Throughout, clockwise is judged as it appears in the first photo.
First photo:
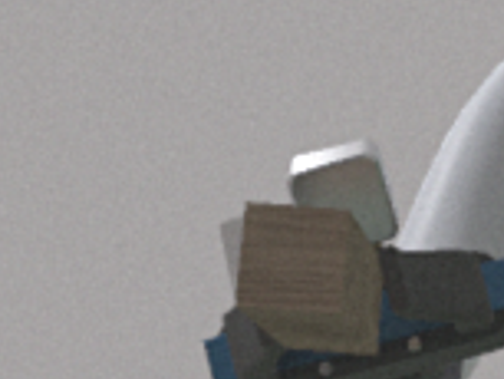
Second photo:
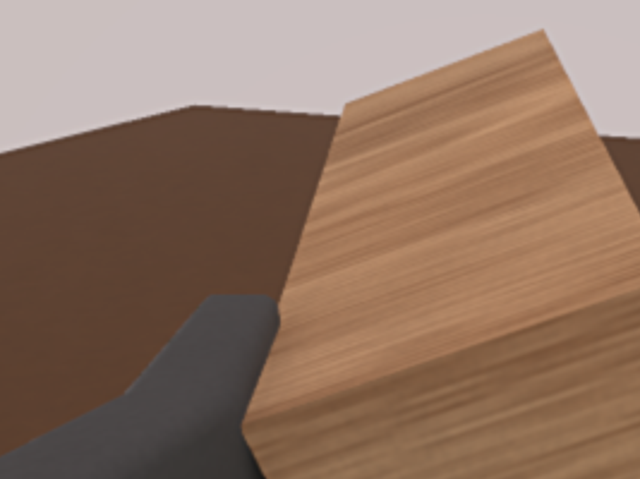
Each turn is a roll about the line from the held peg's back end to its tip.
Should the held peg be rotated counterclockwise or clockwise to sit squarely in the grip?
Counterclockwise
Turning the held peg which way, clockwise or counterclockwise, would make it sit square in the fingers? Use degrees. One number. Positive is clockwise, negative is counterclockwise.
-20
